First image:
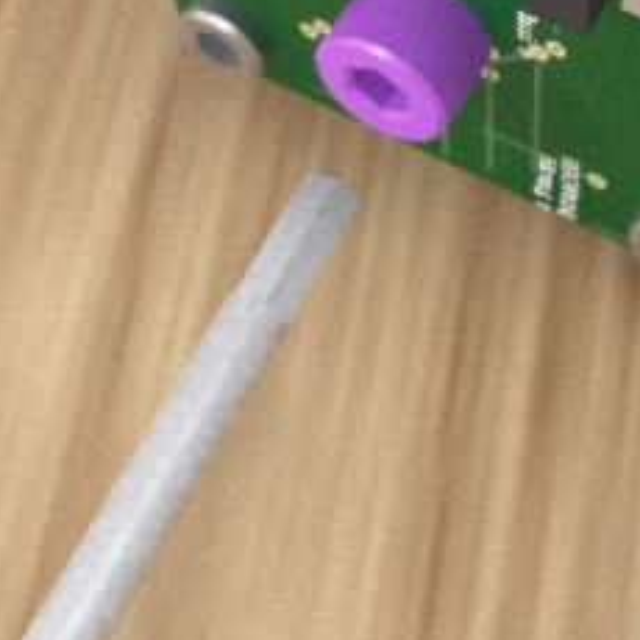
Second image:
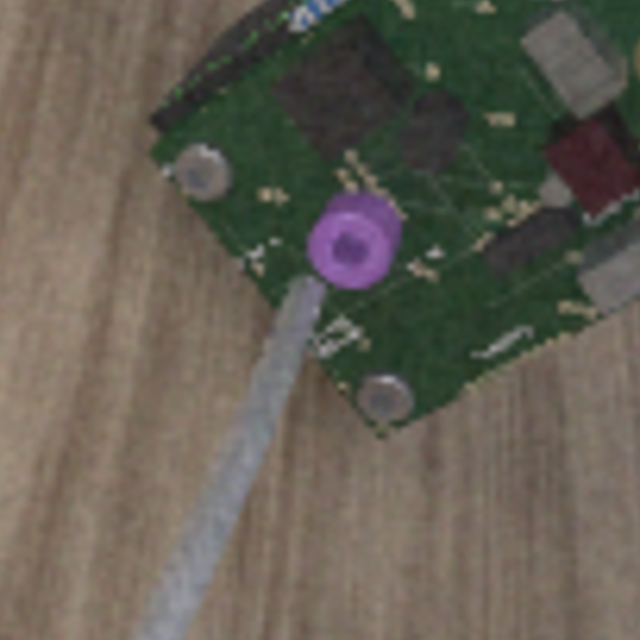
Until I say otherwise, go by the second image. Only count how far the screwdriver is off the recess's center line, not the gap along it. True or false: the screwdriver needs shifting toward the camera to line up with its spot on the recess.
True
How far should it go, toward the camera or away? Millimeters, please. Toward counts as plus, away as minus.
+3.0 mm
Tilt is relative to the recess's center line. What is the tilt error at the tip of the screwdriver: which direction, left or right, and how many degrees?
Left, 4°
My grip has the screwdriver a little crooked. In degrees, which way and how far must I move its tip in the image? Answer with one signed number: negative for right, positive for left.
-4°
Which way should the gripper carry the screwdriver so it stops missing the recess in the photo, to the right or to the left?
It should carry it to the right.
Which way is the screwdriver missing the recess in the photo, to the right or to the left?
It's missing it to the left.
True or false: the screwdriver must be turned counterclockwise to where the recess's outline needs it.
True
